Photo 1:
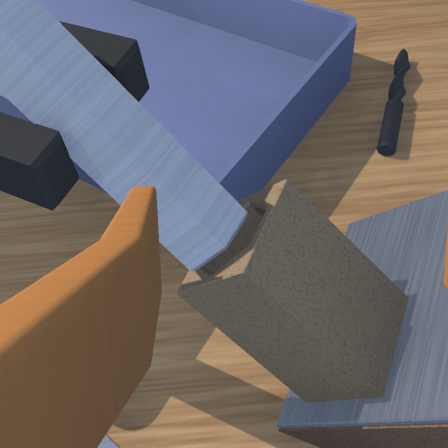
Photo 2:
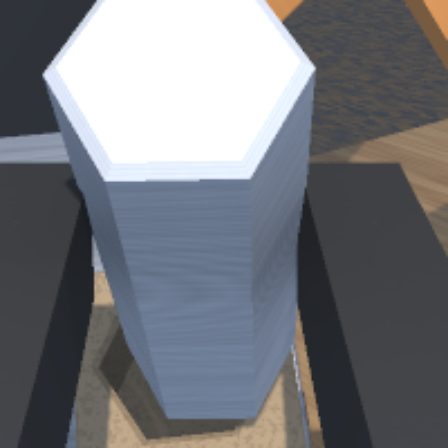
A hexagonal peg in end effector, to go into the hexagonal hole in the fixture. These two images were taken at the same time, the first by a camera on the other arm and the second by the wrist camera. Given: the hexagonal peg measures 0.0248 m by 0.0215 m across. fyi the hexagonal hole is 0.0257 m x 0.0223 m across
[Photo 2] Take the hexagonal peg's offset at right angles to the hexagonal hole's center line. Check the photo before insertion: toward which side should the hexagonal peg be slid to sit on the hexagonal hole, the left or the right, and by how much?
The left, 4.1 mm
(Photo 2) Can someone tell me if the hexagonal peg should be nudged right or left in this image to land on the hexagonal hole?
It should be nudged left.
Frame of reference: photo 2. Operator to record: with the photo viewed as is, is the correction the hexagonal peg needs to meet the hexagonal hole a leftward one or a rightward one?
Leftward
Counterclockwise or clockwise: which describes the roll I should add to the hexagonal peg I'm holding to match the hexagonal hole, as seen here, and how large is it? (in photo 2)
Counterclockwise, 6°.
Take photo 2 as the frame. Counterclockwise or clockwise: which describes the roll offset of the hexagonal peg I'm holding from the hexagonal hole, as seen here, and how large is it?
Clockwise, 6°.
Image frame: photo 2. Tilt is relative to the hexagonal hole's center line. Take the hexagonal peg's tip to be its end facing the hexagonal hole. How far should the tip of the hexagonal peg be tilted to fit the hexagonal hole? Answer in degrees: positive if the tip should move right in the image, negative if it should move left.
-3°
